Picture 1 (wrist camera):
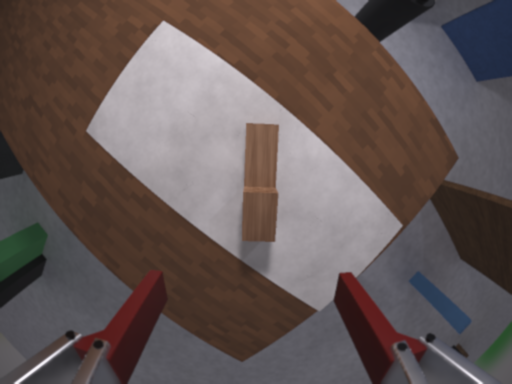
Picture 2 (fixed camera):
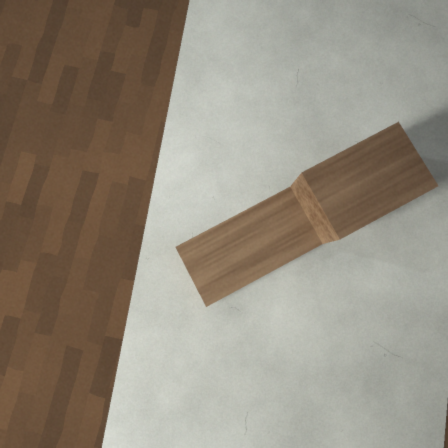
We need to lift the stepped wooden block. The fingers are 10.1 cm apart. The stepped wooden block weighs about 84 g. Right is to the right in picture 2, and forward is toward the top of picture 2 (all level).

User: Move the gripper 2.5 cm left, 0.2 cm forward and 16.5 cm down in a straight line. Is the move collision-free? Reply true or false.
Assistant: true
